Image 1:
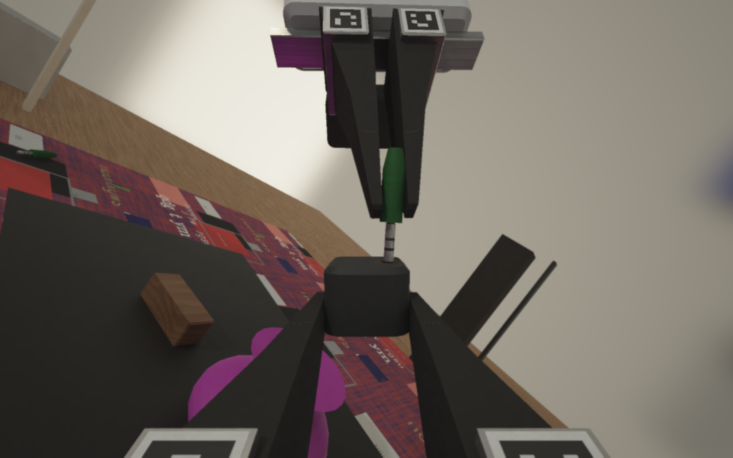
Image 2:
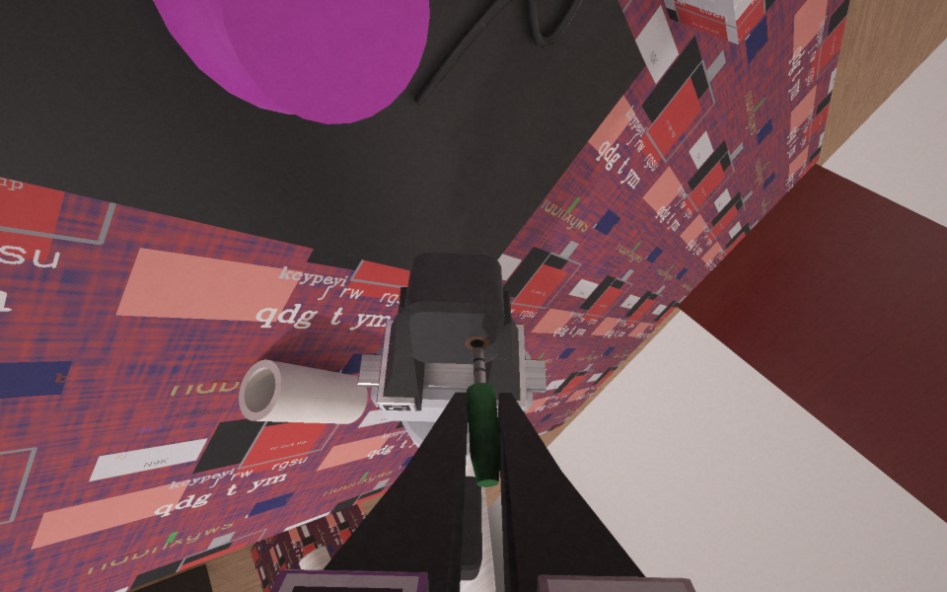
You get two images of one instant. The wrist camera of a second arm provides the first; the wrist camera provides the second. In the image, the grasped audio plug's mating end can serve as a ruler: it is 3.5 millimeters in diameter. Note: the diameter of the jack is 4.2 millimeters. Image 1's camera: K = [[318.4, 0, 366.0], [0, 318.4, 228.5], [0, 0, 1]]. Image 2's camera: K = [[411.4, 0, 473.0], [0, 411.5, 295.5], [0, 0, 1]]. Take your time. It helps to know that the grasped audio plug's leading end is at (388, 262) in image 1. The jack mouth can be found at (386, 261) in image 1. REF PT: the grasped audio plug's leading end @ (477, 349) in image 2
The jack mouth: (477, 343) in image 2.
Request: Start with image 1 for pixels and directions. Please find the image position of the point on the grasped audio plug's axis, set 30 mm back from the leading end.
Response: (393, 176)
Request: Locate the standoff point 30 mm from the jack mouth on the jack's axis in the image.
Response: (387, 177)
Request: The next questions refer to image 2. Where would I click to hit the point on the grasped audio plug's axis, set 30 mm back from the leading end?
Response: (485, 445)
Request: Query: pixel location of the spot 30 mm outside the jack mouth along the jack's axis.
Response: (477, 440)
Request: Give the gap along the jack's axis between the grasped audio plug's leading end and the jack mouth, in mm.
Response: 0 mm
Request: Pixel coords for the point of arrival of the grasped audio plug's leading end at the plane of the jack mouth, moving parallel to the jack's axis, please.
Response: (477, 348)
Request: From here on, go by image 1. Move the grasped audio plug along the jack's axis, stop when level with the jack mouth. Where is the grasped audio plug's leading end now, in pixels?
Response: (388, 262)
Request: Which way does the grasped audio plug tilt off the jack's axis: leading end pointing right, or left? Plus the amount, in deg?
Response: Left, 3°
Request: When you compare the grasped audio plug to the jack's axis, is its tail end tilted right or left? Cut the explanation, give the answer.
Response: Right
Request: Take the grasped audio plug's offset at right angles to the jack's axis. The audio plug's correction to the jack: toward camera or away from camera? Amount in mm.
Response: Away from camera, 3 mm.
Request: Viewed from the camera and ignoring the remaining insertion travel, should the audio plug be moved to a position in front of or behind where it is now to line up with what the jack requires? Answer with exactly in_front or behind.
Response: behind
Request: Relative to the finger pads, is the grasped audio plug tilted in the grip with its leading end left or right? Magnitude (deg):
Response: Left, 4°
